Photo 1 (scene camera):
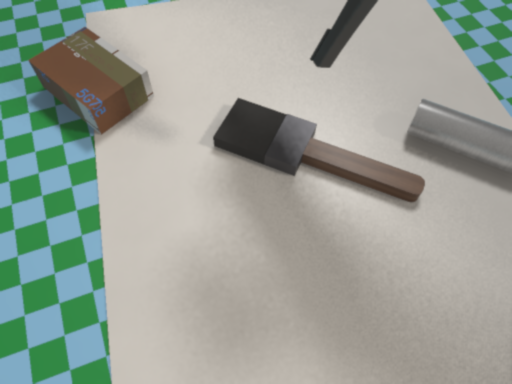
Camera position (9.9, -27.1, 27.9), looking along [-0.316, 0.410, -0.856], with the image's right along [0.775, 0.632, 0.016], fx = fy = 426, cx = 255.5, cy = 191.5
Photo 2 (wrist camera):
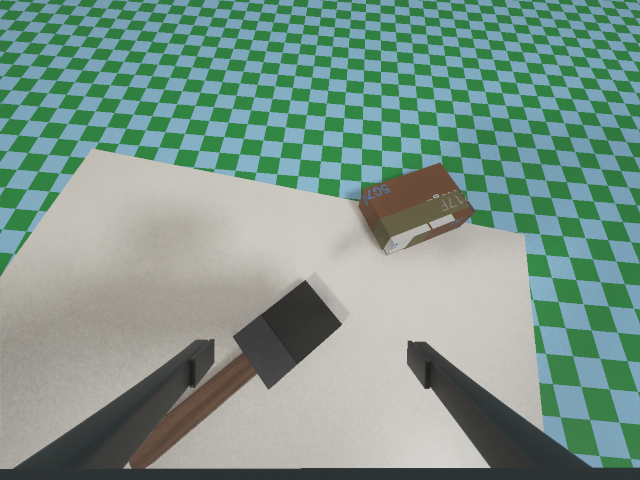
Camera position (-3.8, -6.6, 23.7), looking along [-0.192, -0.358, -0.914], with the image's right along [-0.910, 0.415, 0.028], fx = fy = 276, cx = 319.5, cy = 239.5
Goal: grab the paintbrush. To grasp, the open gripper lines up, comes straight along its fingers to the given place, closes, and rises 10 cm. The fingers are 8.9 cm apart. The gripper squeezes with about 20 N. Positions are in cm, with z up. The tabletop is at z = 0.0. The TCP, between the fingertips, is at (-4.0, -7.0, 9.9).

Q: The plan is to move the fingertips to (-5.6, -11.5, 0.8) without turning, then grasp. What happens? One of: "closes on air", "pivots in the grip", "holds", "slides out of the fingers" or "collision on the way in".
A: slides out of the fingers

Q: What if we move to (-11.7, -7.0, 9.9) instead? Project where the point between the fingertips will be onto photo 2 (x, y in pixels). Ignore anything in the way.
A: (448, 284)

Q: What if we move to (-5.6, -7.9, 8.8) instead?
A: (333, 321)
